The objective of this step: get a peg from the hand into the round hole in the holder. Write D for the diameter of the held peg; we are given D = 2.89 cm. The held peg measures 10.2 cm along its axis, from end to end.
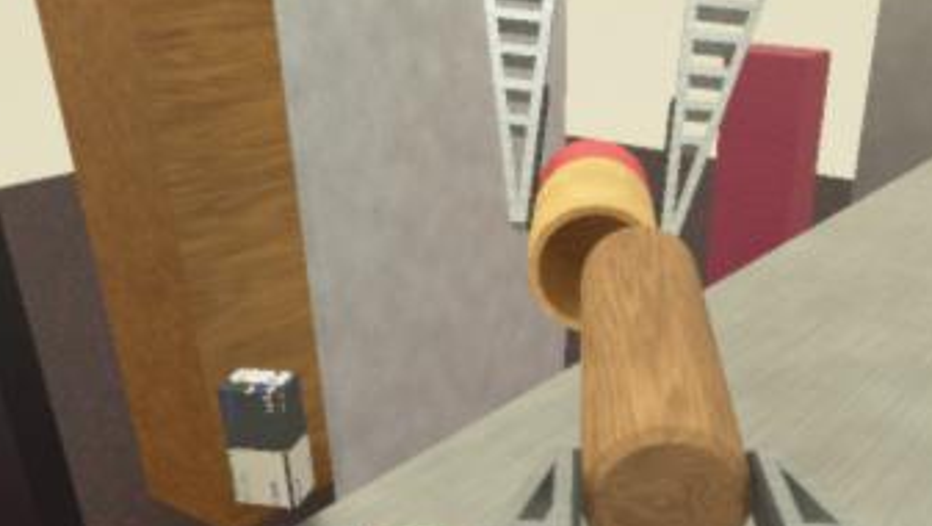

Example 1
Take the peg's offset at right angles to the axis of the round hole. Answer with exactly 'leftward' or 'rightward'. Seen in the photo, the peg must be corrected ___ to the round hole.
leftward
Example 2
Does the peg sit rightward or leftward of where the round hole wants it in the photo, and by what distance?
Rightward, 11.0 mm
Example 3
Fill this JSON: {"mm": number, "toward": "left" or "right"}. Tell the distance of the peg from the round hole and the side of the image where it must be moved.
{"mm": 11.0, "toward": "left"}
